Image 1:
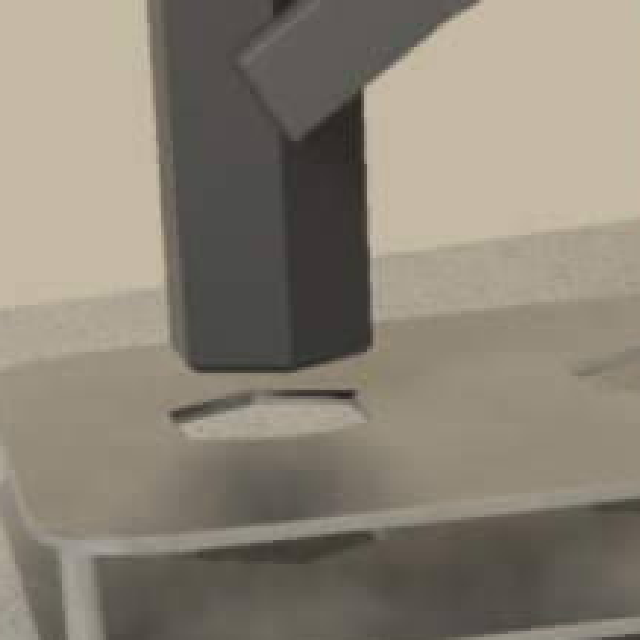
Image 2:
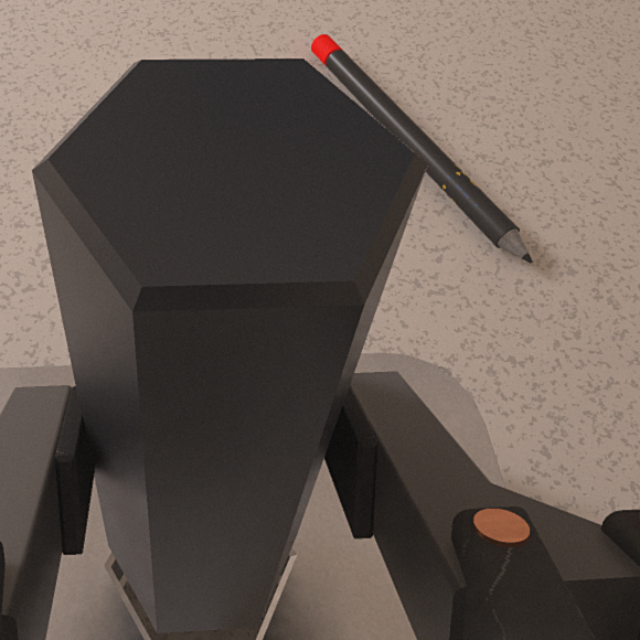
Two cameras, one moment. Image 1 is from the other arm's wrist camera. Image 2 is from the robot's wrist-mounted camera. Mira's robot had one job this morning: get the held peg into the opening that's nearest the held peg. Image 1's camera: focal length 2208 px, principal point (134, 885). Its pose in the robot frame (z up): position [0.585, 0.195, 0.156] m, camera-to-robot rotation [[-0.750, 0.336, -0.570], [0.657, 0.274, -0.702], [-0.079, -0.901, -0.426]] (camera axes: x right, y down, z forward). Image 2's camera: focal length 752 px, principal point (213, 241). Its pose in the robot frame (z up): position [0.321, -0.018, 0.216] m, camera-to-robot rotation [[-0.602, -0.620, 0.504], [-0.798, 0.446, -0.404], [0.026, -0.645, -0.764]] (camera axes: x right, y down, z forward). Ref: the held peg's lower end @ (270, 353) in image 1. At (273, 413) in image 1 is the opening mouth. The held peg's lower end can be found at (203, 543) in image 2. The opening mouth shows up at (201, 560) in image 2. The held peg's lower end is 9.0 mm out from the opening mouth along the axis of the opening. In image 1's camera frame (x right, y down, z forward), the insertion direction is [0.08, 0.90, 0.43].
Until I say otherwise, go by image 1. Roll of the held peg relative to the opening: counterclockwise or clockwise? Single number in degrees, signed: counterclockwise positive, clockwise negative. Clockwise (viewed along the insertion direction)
0.0
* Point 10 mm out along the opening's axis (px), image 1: (270, 347)
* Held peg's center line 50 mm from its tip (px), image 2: (214, 400)
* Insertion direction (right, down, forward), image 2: [-0.03, 0.65, 0.76]
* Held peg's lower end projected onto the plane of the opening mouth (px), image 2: (202, 560)
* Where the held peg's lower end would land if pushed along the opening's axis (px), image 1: (273, 413)
